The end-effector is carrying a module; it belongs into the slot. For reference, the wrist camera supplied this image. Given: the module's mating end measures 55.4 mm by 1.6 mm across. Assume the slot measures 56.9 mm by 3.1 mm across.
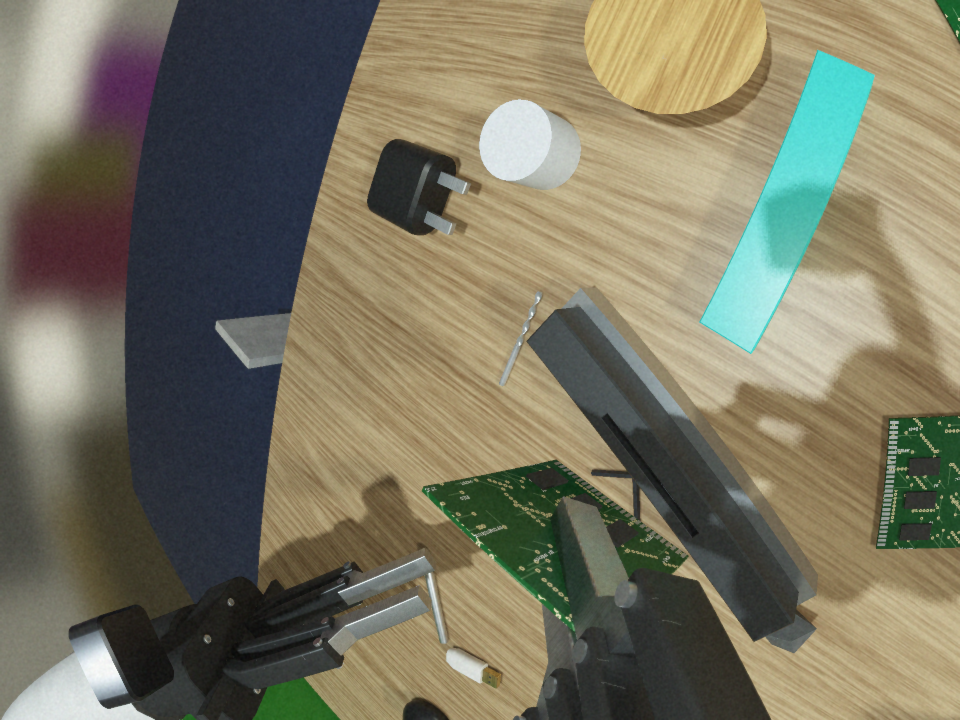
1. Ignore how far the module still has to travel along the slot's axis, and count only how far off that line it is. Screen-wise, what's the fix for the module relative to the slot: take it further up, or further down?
Take it further up on the screen.

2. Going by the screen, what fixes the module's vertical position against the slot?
Bring it higher

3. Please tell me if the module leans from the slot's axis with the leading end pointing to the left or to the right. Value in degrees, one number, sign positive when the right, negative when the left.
+4

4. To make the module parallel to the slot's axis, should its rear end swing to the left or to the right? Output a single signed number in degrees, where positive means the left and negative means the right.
-4

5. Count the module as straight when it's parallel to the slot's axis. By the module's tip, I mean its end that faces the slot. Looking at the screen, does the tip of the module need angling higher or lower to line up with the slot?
Higher

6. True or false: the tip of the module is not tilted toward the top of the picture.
True

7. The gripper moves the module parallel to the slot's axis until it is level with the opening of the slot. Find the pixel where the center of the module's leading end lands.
(647, 477)

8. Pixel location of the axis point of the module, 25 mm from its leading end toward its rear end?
(581, 526)

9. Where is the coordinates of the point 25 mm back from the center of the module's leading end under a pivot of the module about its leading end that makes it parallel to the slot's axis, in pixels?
(585, 541)

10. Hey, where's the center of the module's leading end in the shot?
(619, 507)

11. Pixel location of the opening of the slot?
(650, 476)

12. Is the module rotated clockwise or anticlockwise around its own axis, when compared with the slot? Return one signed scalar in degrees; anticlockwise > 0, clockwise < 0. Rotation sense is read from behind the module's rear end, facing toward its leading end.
+23

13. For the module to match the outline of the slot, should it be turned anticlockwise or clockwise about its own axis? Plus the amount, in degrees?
Clockwise, 23°

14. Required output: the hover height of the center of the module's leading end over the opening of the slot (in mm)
28.8 mm

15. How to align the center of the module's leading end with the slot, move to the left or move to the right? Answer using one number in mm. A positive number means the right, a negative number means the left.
+1.0
